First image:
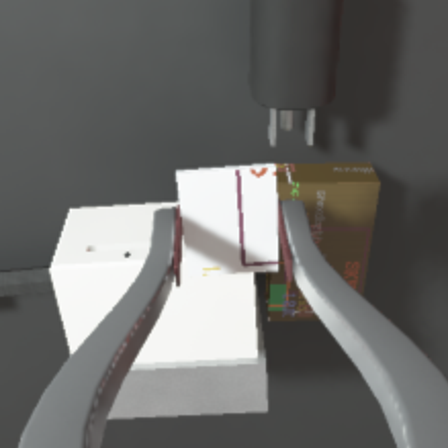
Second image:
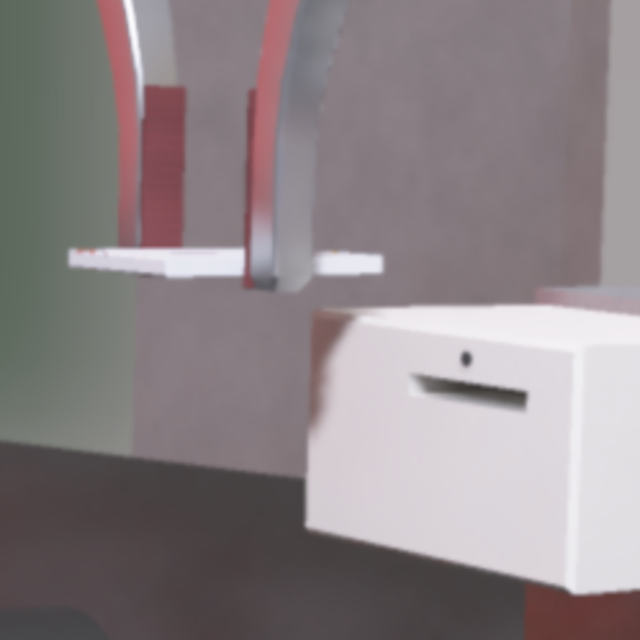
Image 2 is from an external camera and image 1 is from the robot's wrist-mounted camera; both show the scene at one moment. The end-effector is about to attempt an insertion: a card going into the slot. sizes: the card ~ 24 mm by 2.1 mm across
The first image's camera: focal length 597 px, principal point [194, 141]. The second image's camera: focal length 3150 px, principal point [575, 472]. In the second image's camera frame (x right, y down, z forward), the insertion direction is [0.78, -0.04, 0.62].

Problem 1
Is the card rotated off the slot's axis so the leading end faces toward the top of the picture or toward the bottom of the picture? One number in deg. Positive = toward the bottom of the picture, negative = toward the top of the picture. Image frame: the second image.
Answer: 0
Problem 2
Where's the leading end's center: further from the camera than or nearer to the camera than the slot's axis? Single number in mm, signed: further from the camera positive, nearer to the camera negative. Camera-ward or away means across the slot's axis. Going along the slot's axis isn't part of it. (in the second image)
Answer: 28.4
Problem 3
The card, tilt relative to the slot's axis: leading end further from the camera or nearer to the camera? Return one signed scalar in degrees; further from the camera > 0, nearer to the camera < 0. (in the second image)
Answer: 0
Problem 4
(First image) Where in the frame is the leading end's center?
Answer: [233, 271]
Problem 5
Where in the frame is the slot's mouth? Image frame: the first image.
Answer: [128, 246]
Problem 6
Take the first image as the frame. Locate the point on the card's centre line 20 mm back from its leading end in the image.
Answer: [228, 209]
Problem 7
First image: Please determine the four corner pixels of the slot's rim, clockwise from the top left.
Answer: [87, 245], [171, 240], [170, 246], [86, 251]
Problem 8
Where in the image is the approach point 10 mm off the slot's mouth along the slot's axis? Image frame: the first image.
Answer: [124, 218]
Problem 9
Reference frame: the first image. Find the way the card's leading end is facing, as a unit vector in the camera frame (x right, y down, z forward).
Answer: [0.08, 0.88, 0.47]
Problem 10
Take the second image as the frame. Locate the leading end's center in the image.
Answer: [330, 260]
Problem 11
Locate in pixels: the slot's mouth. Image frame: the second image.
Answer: [466, 392]
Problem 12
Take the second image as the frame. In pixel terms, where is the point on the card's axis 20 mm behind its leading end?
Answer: [198, 261]
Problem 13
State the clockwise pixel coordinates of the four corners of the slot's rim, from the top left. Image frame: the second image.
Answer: [409, 372], [527, 390], [527, 414], [408, 394]
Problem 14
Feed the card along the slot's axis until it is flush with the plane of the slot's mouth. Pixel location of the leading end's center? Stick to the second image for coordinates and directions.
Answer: [334, 260]
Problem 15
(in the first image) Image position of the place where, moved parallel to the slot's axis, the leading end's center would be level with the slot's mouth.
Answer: [233, 273]
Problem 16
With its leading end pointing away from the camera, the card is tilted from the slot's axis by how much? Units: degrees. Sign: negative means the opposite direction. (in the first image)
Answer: 0
